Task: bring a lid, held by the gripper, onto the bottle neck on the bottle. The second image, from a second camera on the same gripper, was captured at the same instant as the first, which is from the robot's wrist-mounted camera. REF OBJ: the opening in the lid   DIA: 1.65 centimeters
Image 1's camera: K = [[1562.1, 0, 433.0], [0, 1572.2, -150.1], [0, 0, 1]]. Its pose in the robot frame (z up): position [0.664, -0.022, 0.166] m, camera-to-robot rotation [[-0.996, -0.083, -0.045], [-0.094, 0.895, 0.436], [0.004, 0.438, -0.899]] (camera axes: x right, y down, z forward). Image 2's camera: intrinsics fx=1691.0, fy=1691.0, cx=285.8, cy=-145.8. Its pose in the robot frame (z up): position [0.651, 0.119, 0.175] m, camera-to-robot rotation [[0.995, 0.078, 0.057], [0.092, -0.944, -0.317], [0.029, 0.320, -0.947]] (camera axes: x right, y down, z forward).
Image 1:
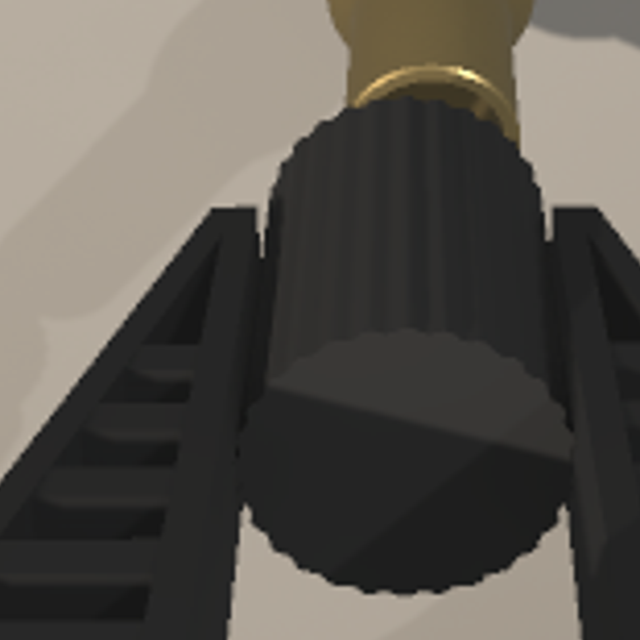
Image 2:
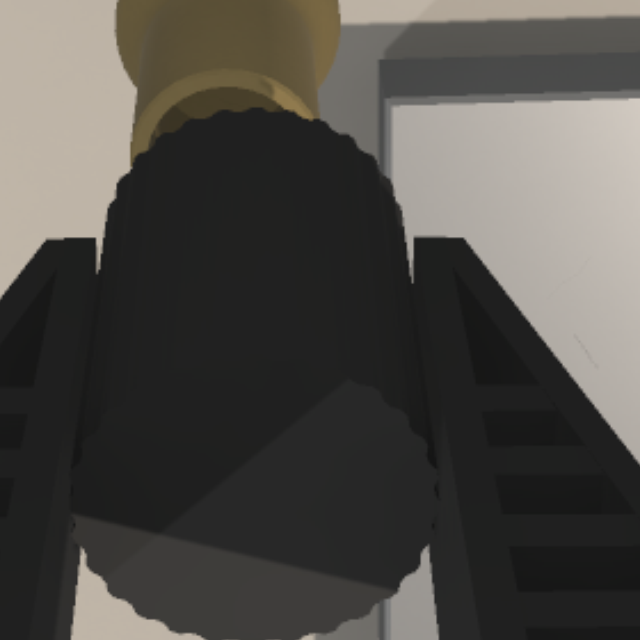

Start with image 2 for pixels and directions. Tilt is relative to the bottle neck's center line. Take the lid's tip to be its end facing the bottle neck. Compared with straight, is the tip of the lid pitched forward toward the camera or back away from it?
The tip is pitched forward toward the camera.
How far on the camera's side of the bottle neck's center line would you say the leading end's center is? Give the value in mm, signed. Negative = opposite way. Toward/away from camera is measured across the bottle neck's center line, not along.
-1
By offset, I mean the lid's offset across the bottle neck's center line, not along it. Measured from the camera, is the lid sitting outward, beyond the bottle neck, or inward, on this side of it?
Outward
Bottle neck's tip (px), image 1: (431, 142)
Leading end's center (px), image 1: (405, 215)
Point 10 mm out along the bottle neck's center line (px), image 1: (431, 221)
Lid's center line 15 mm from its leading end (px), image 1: (405, 348)
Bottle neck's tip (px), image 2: (226, 158)
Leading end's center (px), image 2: (254, 236)
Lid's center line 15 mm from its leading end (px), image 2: (254, 378)
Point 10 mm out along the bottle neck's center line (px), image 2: (226, 228)
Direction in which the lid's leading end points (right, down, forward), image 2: [-0.02, -0.38, 0.92]
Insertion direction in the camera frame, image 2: [-0.03, -0.32, 0.95]
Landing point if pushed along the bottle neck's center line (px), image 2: (253, 165)
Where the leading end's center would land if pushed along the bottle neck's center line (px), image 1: (407, 136)
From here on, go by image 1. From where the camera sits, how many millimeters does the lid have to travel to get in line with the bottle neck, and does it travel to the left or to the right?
2 mm, to the right
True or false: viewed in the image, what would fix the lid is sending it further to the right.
True
